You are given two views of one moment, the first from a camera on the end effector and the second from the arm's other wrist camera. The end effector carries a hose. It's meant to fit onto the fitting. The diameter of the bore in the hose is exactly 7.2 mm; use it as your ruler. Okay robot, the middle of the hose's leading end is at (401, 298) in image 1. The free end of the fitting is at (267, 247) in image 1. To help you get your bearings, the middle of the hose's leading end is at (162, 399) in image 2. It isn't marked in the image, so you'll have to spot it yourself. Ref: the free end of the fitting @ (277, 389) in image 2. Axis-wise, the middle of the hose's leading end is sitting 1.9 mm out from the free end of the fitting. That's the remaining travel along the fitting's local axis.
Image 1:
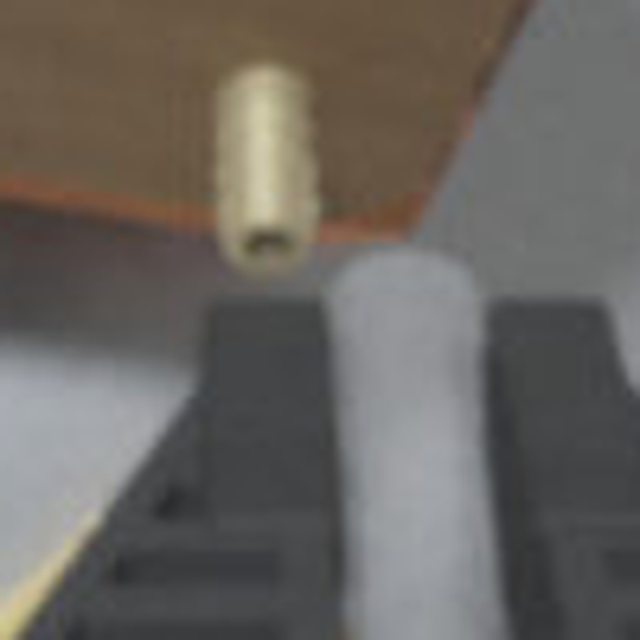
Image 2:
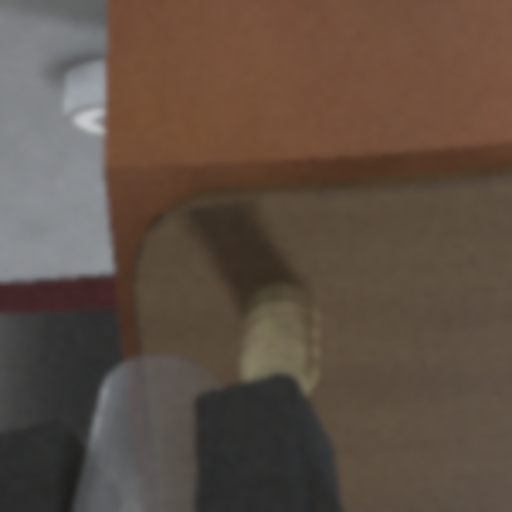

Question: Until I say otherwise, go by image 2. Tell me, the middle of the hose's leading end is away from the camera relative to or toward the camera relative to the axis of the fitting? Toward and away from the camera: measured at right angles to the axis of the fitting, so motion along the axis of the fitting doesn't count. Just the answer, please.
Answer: away

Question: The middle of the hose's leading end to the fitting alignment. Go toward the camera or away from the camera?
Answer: toward

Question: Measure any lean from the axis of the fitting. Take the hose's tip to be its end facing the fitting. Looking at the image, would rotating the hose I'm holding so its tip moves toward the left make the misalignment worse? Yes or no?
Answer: Yes

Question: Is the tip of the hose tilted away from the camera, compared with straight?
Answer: No

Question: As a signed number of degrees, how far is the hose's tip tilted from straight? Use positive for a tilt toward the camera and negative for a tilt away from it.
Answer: +3°
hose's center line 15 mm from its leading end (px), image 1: (411, 482)
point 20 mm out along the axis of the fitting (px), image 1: (272, 506)
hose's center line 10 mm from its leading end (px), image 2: (150, 475)
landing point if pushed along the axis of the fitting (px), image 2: (165, 386)
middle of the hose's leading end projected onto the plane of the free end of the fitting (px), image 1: (399, 276)

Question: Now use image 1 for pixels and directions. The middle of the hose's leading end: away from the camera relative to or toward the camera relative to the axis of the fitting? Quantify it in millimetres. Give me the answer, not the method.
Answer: away, 4 mm

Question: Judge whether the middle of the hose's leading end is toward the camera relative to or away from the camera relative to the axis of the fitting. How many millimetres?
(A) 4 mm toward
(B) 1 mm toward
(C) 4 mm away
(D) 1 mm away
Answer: C
